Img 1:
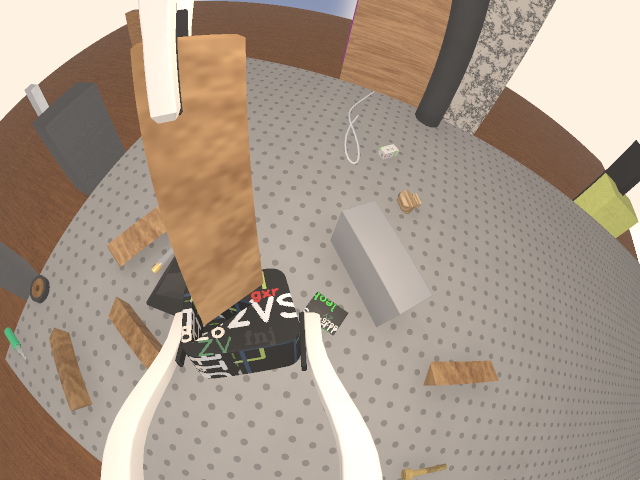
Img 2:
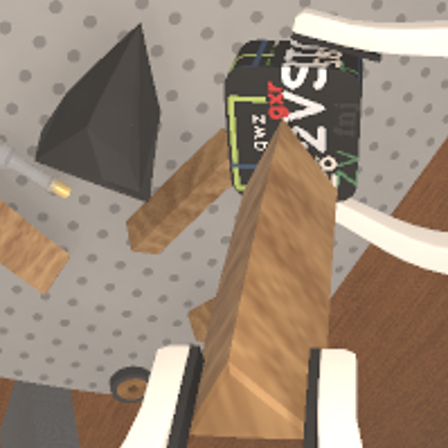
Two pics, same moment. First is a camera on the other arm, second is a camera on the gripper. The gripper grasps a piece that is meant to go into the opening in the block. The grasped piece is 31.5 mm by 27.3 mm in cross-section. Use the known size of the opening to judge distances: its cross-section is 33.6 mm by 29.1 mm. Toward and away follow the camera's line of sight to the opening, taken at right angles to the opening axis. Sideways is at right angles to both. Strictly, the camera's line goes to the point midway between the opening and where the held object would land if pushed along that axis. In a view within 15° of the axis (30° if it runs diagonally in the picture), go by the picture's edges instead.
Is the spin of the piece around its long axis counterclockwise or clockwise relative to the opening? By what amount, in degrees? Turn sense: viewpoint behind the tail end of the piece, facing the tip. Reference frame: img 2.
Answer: Counterclockwise, 4 degrees

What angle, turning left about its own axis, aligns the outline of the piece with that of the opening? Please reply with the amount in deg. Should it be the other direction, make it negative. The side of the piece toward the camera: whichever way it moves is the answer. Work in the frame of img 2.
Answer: -4

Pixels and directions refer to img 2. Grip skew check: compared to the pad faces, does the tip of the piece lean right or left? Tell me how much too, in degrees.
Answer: 0 degrees

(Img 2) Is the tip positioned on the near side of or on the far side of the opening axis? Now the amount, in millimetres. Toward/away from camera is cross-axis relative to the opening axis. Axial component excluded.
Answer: Near side, 7.3 mm

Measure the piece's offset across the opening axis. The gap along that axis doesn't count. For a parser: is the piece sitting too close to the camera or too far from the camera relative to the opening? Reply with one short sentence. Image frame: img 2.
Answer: It is too close to the camera.

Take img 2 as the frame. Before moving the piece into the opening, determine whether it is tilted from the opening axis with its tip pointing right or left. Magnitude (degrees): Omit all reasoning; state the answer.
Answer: 0 degrees

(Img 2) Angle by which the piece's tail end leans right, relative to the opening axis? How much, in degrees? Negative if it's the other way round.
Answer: 0
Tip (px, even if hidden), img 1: (222, 293)
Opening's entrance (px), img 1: (211, 309)
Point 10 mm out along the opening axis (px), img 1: (206, 295)
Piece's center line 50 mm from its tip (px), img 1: (195, 186)
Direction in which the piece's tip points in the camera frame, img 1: [-0.04, 0.79, 0.61]
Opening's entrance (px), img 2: (290, 167)
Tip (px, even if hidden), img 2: (288, 165)
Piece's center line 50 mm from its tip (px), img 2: (267, 272)
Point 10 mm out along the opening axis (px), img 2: (287, 184)
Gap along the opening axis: 9.9 mm
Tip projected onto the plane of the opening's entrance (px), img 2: (291, 149)
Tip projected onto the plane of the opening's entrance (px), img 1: (227, 308)

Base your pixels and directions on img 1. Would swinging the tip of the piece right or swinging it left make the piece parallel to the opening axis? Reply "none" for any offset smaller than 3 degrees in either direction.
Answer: none

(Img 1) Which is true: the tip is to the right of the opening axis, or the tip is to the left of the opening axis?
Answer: Right

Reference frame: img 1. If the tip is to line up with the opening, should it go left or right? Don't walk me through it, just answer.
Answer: Left
